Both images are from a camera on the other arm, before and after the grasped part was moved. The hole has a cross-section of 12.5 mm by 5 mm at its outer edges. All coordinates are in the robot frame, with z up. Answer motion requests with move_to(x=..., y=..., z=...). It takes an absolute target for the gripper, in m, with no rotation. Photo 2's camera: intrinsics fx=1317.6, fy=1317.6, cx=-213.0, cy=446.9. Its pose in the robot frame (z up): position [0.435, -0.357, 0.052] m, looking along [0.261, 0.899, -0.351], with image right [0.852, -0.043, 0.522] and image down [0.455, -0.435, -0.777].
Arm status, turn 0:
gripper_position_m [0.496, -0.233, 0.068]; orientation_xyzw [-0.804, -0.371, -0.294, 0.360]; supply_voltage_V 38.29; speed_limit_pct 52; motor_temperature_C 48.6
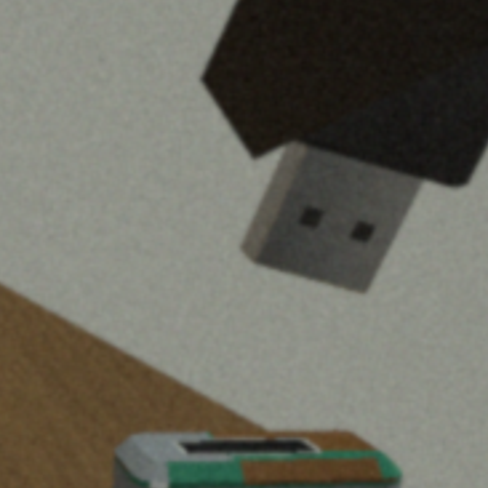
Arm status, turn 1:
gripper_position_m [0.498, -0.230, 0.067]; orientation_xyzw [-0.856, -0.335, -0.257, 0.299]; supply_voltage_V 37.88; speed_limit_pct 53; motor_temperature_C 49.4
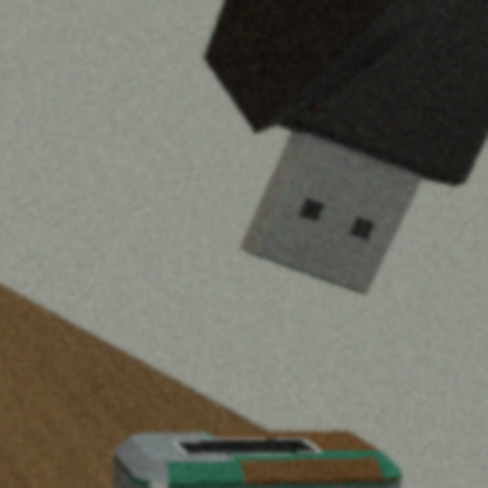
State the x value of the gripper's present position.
0.498
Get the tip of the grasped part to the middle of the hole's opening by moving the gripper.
move_to(x=0.503, y=-0.235, z=0.050)
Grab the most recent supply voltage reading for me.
37.88 V
